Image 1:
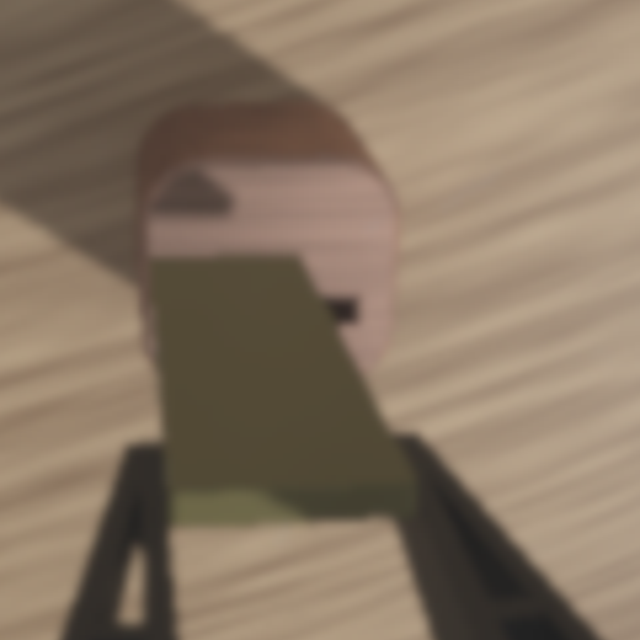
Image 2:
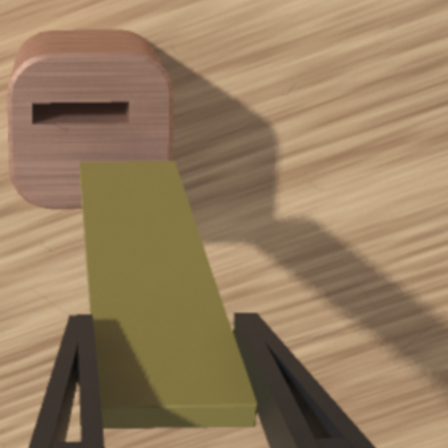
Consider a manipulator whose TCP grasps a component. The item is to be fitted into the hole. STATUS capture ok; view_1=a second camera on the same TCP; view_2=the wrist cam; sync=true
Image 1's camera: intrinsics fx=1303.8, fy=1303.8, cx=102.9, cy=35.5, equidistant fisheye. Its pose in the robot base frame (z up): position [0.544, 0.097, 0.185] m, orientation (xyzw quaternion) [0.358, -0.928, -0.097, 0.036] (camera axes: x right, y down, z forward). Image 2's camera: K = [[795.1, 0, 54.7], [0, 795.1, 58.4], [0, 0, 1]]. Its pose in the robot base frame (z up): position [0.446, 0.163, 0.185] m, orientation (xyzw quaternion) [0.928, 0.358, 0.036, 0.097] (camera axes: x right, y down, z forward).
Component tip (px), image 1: (224, 267)
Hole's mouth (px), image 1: (285, 312)
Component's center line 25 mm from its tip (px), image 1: (243, 331)
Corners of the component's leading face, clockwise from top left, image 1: (148, 255), (299, 252), (298, 278), (148, 281)
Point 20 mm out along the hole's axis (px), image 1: (307, 381)
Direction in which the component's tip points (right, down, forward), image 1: [0.01, -0.10, 1.00]
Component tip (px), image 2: (126, 168)
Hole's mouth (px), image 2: (80, 112)
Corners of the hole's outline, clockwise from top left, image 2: (31, 102), (129, 101), (129, 122), (32, 124)
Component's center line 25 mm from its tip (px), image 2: (140, 234)
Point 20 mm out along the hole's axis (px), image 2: (83, 143)
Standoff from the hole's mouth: 7.0 mm
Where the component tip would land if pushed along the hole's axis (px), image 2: (123, 157)
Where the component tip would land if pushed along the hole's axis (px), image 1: (219, 246)
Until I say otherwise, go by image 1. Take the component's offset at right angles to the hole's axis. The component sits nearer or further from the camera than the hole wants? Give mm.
Nearer, 11.6 mm.
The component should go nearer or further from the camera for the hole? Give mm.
Further, 11.6 mm.
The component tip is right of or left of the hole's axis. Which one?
Left
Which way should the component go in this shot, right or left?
It should go right.
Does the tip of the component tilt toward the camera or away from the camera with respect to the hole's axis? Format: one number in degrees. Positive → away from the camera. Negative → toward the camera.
6
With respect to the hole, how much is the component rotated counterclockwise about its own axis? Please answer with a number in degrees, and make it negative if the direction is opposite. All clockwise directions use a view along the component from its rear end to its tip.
0
